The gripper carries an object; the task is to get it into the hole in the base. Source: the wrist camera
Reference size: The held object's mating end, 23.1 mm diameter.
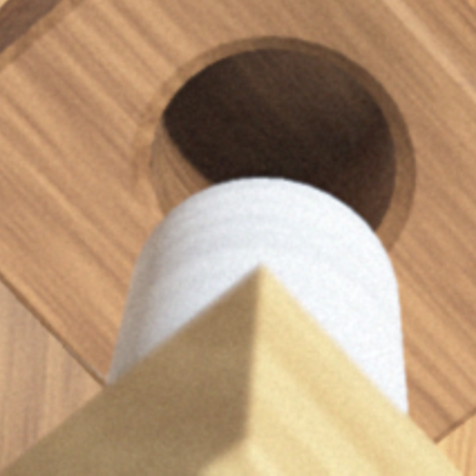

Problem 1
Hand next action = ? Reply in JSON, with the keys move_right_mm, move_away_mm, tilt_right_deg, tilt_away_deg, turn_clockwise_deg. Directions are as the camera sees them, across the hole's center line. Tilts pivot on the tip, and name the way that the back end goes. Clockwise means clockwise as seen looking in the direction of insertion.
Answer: {"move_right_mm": -0.1, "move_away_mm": 0.0, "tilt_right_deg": 0, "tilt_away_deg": 0, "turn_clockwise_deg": 0}
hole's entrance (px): (272, 173)
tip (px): (262, 305)
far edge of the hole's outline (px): (263, 288)
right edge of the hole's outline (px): (396, 183)
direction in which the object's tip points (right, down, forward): [0.06, -0.21, 0.98]
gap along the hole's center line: 31.3 mm
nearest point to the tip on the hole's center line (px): (261, 306)
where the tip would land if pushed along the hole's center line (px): (273, 173)
